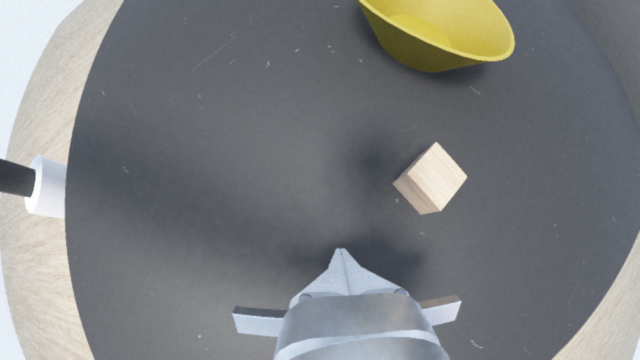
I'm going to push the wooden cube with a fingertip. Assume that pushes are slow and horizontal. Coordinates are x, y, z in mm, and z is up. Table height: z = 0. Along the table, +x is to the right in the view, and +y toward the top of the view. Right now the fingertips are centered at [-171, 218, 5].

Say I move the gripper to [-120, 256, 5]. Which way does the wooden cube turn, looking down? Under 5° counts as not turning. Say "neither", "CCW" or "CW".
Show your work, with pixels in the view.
The push goes from [340, 253] to [412, 194].
In the view, it goes mostly right.
The center of mass is at [428, 180]. Projected to the push's height, it's at [422, 183].
The push's line passes through the center of mass.
Pushing right, through the center of mass, slides it with almost no turn.
Answer: neither
